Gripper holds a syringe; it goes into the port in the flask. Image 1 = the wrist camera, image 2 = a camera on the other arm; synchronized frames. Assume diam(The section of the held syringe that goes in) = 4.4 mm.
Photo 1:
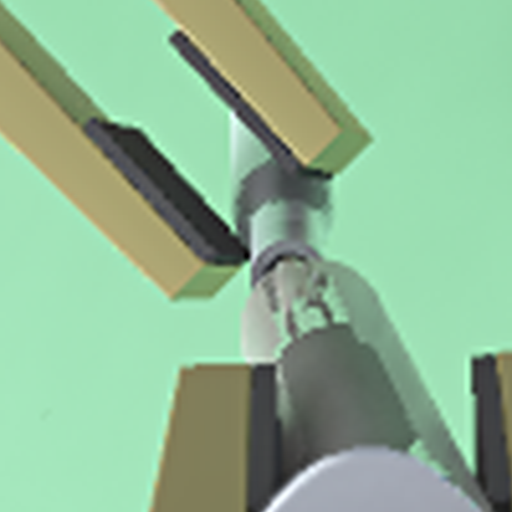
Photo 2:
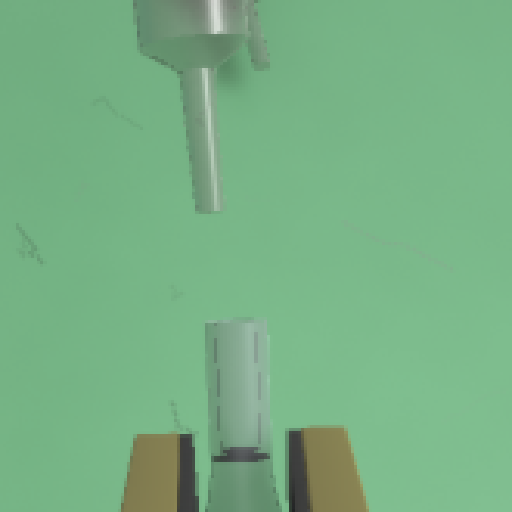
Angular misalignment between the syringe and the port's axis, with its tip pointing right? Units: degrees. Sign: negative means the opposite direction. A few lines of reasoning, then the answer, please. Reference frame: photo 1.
Tip at [290, 276]
50 mm back along its center line: [356, 436]
If it were straight, that would be at [304, 436]
The difference has a component of 52.3 px right
At about 12.72 px/mm, that's 52.3 / 12.72 = 4.1 mm
Its tail end leans asin(4.1 / 50) = 5° that way, so its tip points left
=> -5

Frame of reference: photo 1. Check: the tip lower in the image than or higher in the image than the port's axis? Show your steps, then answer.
Tip at [290, 276], port at [289, 277]
Gap along the axis ≈ 13.3 mm
Pushed straight in, it lands at [287, 243]
Its miss has a component of 34.0 px up in the image
Scale that way ≈ 9.5 px/mm
Offset = 34.0 / 9.5 = 3.6 mm
=> higher

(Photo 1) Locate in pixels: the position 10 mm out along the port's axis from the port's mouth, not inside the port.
[291, 302]

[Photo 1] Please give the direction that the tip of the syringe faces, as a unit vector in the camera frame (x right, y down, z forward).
[-0.11, -0.38, 0.92]

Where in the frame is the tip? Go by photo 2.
[210, 212]

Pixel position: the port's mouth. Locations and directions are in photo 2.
[235, 320]

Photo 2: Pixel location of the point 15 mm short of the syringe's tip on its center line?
[198, 84]

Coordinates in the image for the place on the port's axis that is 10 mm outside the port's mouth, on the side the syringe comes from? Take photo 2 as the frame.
[232, 238]

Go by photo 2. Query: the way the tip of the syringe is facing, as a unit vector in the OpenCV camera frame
[0.10, 0.98, 0.19]

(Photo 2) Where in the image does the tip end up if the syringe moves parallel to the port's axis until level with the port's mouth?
[215, 322]
